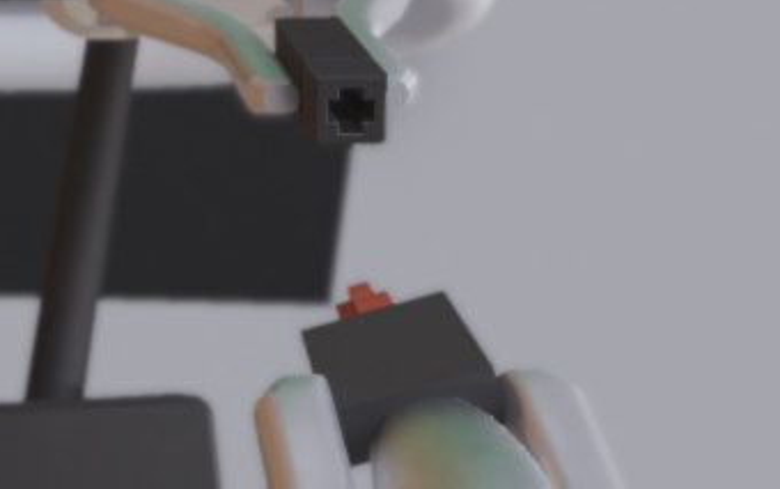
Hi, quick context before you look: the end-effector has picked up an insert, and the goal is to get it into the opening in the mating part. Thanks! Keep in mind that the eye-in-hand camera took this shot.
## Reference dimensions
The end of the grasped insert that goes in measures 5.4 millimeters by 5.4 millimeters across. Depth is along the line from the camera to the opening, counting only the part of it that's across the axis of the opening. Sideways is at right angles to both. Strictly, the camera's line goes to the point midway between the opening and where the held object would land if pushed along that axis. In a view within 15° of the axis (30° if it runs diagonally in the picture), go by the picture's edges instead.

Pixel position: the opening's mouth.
[350, 111]

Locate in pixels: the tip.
[362, 306]

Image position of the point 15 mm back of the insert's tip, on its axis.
[414, 404]

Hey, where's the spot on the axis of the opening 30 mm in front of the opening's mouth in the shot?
[432, 226]

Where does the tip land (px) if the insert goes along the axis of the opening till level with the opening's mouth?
[279, 147]

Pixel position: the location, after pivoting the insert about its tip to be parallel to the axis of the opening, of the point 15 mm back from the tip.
[413, 401]

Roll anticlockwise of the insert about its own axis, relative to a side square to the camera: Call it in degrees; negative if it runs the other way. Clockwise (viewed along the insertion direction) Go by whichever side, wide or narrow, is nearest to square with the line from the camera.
-11

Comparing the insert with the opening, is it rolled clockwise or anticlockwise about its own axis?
Anticlockwise

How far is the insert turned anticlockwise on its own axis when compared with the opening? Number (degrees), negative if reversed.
16

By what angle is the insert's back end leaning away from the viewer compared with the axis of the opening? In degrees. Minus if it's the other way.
1

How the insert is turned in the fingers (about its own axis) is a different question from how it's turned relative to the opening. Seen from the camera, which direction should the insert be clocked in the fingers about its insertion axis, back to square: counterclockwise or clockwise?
clockwise

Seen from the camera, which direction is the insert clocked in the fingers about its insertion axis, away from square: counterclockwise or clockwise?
counterclockwise
